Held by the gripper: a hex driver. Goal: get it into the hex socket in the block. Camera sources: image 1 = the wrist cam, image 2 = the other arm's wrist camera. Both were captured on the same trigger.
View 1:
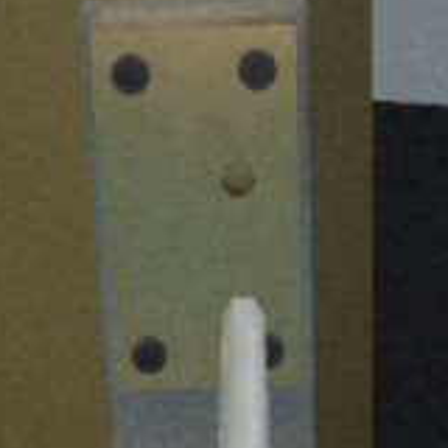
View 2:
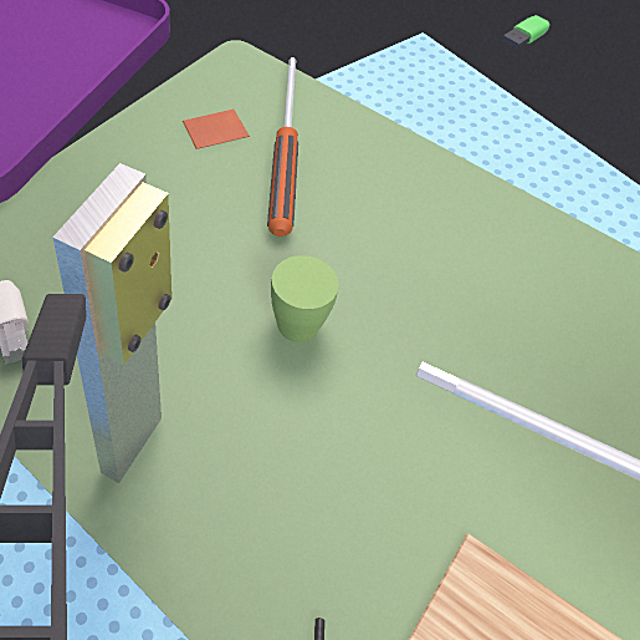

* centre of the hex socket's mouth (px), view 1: (238, 181)
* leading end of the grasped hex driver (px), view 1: (243, 315)
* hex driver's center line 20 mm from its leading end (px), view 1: (243, 377)
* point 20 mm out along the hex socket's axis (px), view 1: (238, 216)
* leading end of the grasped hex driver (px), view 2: (418, 368)
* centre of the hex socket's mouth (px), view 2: (154, 259)
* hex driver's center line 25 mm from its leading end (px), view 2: (516, 413)
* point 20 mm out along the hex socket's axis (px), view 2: (213, 287)
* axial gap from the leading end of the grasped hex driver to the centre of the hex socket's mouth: 79.5 mm
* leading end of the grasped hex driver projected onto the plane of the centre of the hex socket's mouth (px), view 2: (155, 248)
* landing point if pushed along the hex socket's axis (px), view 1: (243, 149)
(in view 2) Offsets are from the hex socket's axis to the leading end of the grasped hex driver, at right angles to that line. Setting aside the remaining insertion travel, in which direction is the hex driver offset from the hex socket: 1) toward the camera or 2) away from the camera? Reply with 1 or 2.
1
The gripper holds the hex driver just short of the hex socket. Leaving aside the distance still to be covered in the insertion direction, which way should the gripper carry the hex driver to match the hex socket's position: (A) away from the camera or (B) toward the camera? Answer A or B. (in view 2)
A
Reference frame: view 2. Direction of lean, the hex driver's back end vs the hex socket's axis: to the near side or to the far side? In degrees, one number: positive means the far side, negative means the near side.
0
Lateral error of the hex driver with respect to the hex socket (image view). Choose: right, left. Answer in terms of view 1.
Right
